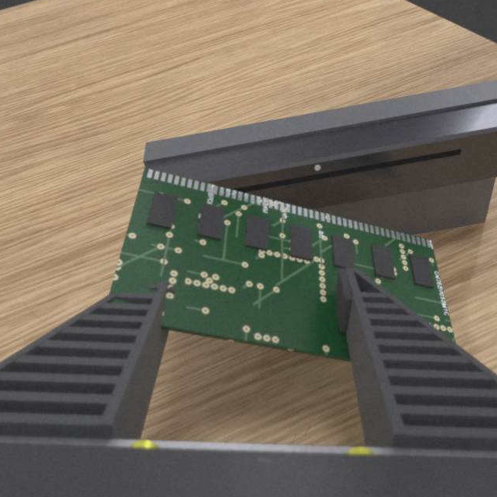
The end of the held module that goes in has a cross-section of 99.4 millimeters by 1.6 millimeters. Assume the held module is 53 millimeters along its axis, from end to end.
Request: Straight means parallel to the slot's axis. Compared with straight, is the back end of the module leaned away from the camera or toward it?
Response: Away from the camera
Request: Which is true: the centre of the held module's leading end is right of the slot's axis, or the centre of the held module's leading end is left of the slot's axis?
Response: left
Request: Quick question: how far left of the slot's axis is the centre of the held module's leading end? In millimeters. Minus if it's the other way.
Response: 9
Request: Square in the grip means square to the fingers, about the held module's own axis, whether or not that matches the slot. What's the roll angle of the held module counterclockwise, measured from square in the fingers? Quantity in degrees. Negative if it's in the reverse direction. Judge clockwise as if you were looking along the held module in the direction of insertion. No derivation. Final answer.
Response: -16
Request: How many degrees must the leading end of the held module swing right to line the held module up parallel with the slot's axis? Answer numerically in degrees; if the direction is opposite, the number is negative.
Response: -8
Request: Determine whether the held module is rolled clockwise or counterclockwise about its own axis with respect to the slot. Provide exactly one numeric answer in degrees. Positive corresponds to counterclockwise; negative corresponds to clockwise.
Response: -26
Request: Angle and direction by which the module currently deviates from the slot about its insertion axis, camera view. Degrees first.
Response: 26° clockwise
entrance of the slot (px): [318, 176]
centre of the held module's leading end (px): [298, 207]
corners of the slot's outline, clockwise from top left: [182, 197], [456, 149], [455, 155], [184, 203]
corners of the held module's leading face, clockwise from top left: [153, 169], [424, 237], [422, 240], [152, 173]
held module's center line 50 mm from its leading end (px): [300, 343]
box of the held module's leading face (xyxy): [152, 169, 424, 240]
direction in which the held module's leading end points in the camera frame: [0.01, -0.78, 0.62]
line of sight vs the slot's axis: 38°
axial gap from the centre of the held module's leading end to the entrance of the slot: 15 mm
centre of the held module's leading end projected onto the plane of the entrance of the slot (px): [292, 180]
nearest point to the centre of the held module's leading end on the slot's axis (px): [325, 203]
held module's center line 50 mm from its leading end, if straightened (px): [323, 332]
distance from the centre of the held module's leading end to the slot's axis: 9 mm
